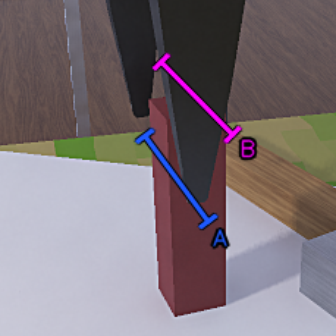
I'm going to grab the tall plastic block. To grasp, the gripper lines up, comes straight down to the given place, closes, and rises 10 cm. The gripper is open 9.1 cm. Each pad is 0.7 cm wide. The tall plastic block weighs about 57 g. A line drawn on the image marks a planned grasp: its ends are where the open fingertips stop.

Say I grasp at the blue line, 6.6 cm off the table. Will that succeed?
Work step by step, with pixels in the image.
Open fingertips: (144, 135) and (208, 221)
Way in: clear.
The fingers overlap it by 3.1 cm from their tips.
Width at the pads: 2.5 cm
Once gripped, the pads press on it head-on.
Weight: about 57 g
Center of mass: (189, 207), 0.7 cm horizontally from the middle of where it's gripped
The pads can hold that.
Answer: Yes.
